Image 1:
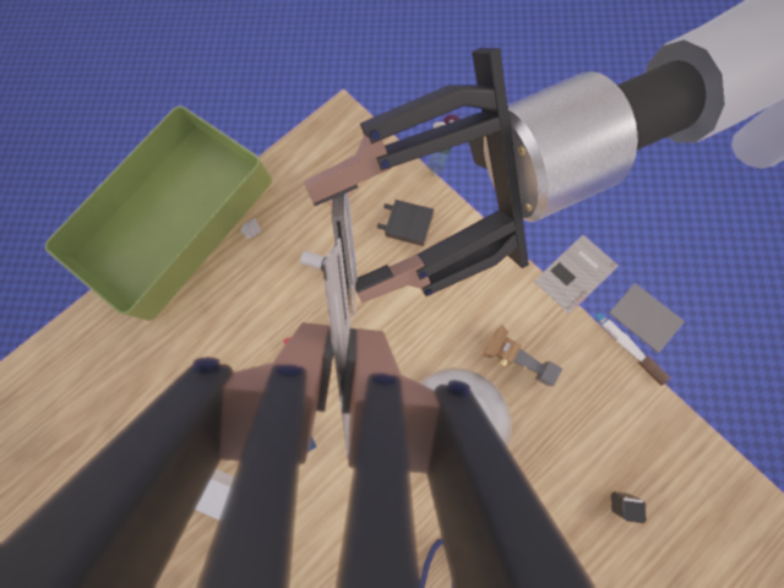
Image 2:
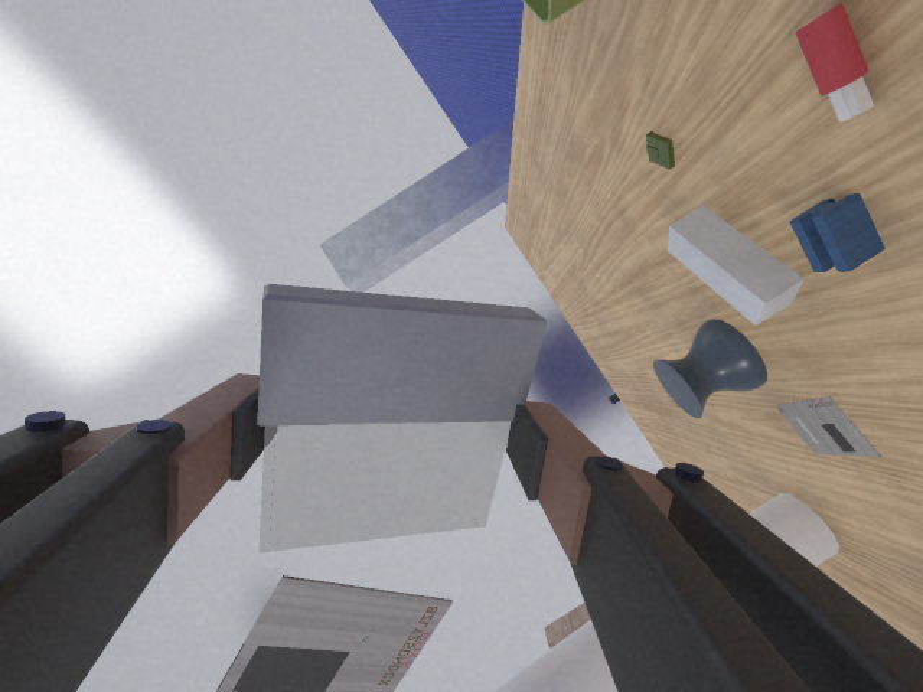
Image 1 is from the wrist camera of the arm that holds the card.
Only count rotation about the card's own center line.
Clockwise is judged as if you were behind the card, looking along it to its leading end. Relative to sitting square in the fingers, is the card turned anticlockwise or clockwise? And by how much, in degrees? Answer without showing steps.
13° anticlockwise
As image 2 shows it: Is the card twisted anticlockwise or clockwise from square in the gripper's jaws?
Clockwise
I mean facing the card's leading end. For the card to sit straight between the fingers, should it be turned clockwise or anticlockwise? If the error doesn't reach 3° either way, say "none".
Anticlockwise
